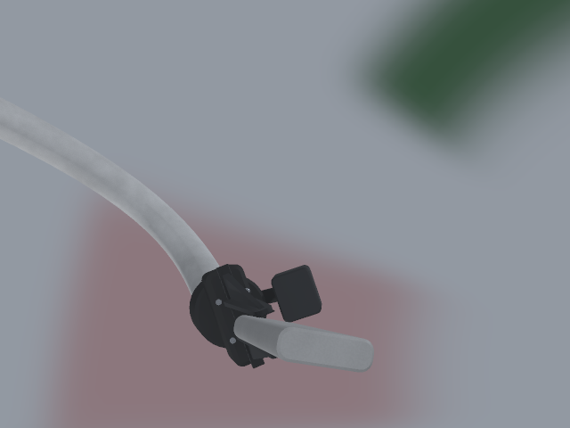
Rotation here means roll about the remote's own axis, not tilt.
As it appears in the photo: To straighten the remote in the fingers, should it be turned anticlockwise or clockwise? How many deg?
anticlockwise, 31°

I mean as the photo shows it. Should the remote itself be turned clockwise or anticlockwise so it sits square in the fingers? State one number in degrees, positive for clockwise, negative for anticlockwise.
-31

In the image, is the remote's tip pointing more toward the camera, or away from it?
toward

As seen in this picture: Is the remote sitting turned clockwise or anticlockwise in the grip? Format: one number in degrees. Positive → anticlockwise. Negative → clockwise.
-31
